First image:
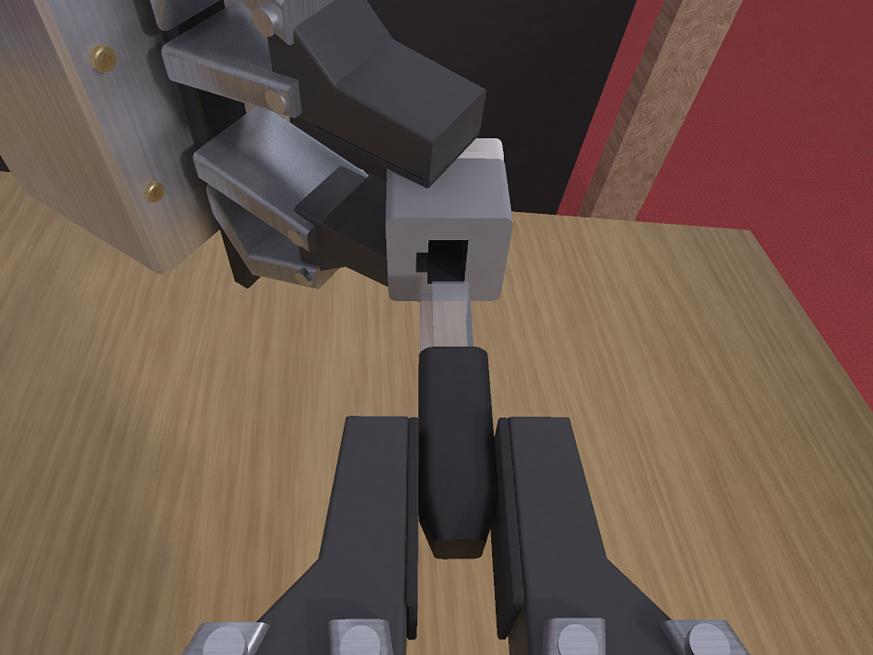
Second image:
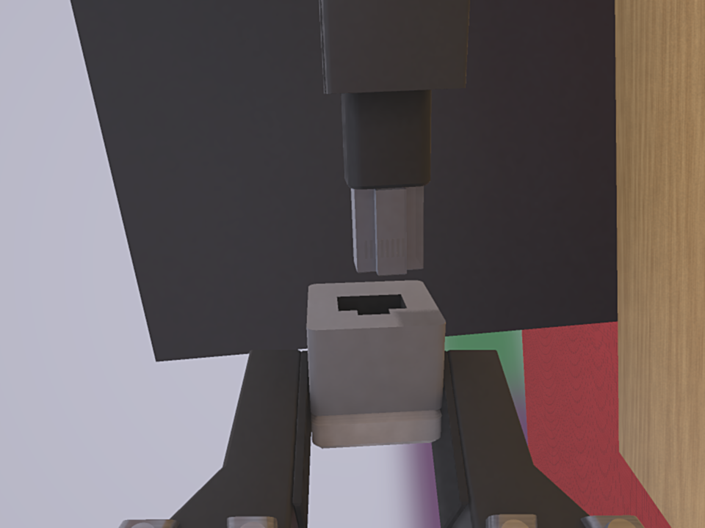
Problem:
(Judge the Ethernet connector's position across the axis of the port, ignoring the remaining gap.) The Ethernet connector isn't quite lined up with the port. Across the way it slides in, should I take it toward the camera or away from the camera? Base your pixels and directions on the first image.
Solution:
toward
